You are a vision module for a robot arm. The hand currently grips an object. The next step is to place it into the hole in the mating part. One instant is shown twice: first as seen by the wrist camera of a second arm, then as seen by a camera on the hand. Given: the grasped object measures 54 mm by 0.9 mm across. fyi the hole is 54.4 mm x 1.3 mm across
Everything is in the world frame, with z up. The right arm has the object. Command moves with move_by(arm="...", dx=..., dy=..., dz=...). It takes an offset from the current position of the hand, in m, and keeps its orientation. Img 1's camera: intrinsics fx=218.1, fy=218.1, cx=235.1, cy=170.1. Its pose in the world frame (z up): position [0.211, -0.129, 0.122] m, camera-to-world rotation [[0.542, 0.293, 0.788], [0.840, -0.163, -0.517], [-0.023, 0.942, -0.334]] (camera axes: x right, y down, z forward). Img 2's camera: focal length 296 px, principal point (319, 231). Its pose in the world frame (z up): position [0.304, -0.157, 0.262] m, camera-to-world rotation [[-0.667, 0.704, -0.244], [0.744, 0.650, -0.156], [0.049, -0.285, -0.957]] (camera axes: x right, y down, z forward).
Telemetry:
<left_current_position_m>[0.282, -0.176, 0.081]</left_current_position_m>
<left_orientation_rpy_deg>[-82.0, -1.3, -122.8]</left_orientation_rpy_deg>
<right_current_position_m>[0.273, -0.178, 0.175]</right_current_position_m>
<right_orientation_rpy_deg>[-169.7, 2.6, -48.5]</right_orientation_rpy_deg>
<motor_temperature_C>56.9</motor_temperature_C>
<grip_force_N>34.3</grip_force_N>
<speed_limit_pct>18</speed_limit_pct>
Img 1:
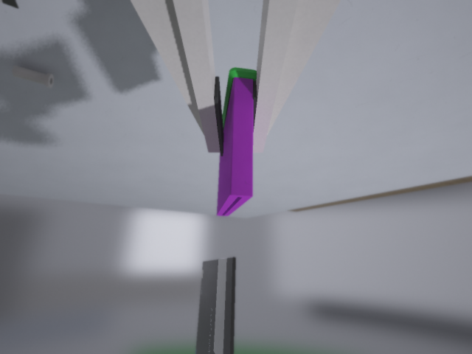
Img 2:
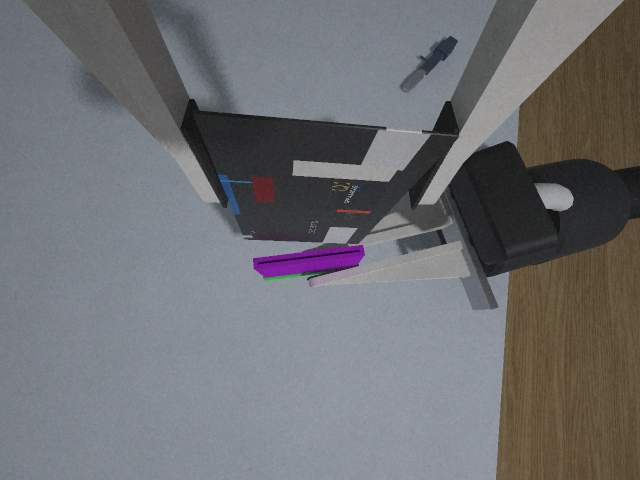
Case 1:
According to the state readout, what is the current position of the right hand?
[0.273, -0.178, 0.175]
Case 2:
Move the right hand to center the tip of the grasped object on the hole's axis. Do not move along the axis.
move_by(arm="right", dx=0.001, dy=0.005, dz=0.000)
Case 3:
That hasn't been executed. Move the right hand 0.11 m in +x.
move_by(arm="right", dx=0.110, dy=0.000, dz=0.000)
